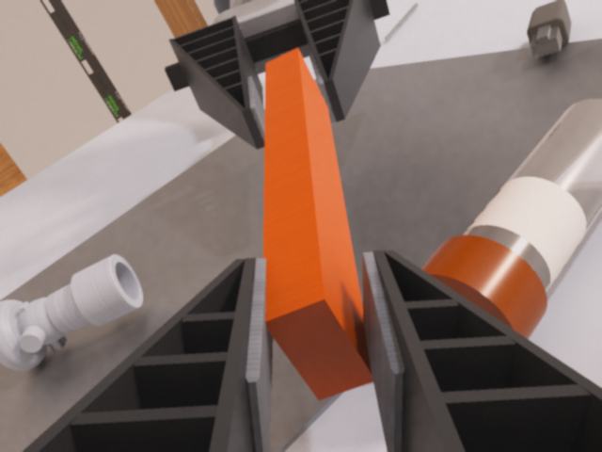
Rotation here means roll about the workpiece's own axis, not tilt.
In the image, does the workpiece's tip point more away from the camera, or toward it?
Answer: away
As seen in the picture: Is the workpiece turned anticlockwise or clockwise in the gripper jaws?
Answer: anticlockwise
